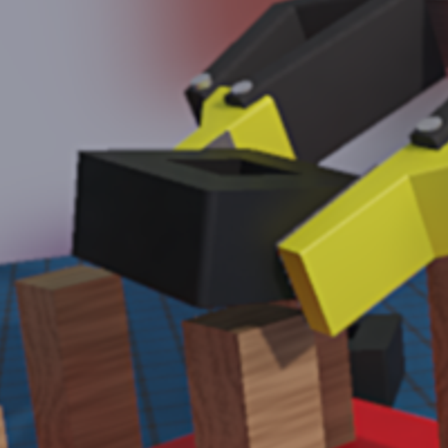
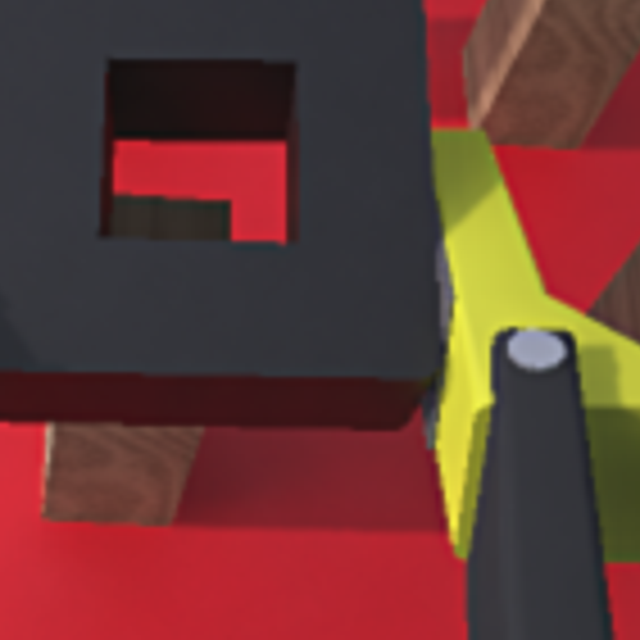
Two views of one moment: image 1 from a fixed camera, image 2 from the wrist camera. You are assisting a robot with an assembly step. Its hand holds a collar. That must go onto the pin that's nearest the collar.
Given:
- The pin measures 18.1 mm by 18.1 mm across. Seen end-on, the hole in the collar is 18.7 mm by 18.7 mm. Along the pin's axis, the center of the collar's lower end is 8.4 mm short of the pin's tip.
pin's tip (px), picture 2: (151, 266)
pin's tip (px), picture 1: (246, 316)
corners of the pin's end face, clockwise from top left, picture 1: (181, 320), (253, 299), (312, 311), (238, 334)
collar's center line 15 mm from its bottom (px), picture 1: (230, 196)
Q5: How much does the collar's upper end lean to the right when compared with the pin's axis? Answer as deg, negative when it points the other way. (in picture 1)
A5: 11
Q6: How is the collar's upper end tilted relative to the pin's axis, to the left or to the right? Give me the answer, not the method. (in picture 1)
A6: right
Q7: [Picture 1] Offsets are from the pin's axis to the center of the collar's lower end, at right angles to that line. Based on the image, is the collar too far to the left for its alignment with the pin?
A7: Yes
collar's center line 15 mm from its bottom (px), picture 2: (200, 170)
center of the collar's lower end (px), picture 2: (199, 223)
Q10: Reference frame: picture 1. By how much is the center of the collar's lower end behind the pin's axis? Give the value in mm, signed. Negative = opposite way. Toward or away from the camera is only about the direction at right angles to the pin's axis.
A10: 2.7
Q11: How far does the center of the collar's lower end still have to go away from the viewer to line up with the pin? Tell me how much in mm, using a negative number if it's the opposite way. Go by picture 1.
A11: -2.7
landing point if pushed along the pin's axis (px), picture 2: (189, 258)
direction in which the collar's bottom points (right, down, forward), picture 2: [0.01, 0.42, 0.91]
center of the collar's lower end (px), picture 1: (223, 272)
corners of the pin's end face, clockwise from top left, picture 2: (74, 190), (231, 200), (232, 346), (66, 336)
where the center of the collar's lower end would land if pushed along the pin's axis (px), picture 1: (227, 314)
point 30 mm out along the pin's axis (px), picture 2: (183, 122)
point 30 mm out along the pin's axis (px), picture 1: (230, 162)
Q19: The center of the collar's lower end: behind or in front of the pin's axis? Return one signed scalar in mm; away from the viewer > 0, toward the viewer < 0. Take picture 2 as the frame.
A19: 2.1
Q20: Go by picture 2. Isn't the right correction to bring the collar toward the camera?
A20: Yes
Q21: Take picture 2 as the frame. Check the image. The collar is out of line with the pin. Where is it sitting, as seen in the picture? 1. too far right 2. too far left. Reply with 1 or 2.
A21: 1
